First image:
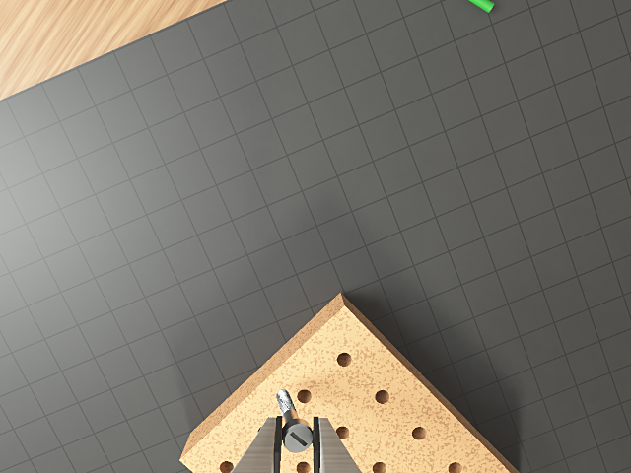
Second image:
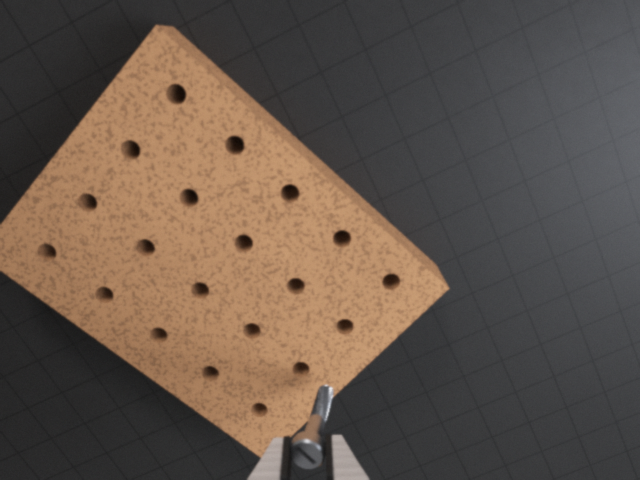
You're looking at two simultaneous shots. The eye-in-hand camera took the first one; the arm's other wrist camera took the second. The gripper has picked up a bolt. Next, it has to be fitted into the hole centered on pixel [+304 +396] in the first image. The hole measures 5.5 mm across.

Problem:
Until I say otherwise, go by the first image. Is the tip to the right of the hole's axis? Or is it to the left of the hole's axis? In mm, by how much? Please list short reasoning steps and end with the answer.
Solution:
Tip at (282, 395), hole at (304, 396)
Gap along the axis ≈ 7.2 mm
Pushed straight in, it lands at (283, 386)
Its miss has a component of 21.1 px to the left
Scale that way ≈ 2.71 px/mm
Offset = 21.1 / 2.71 = 7.8 mm
Final answer: 7.8 mm left

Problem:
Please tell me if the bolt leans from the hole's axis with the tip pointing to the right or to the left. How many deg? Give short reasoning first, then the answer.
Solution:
Tip at (282, 395)
20 mm back along its center line: (293, 424)
If it were straight, that would be at (280, 424)
The difference has a component of 12.6 px to the right
At about 3.17 px/mm, that's 12.6 / 3.17 = 4.0 mm
Its rear end leans asin(4.0 / 20) = 12° that way, so its tip points to the left
Final answer: 12° left

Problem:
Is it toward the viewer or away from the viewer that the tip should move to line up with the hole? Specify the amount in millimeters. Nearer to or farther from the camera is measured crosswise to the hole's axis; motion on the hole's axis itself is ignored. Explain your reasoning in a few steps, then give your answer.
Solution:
The first image: tip at (282, 395), hole at (304, 396)
The second image: tip at (326, 391), hole at (300, 369)
Let g be the gap along the axis, d the offset away from the first image's camera, and s the offset to the right in the first image
s ≈ -7.8 mm
In the first image it looks -0.3 mm out along the axis: 0.44 g + 0.9 d + 0.04 s = -0.3
In the second image it looks 6.4 mm out along the axis: 0.53 g - 0.85 d + 0.05 s = 6.4
Solving: g = 7.2 mm, d = -3.5 mm
Final answer: 3.5 mm away
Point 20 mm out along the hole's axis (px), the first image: (304, 424)
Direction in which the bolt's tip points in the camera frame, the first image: [-0.22, -0.15, 0.96]
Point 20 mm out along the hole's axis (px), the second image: (299, 407)
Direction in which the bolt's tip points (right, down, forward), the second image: [0.18, -0.33, 0.93]
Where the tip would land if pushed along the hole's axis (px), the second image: (325, 378)
